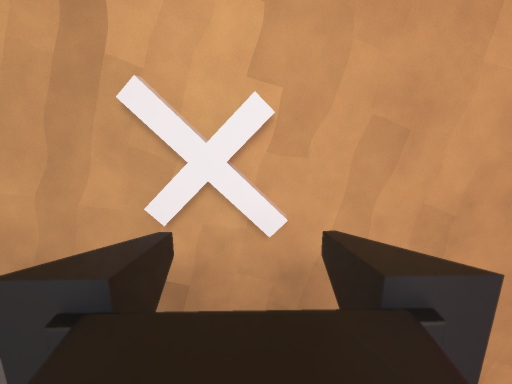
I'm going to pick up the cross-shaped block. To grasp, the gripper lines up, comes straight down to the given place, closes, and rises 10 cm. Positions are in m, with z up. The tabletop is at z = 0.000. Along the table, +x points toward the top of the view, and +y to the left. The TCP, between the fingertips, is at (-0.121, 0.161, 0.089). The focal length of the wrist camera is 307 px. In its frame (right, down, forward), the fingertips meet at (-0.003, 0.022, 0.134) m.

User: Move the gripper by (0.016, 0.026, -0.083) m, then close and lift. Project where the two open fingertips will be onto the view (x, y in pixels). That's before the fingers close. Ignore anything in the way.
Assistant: (160, 170) and (256, 170)

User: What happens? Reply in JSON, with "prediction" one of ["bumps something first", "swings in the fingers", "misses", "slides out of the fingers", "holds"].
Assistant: {"prediction": "holds"}
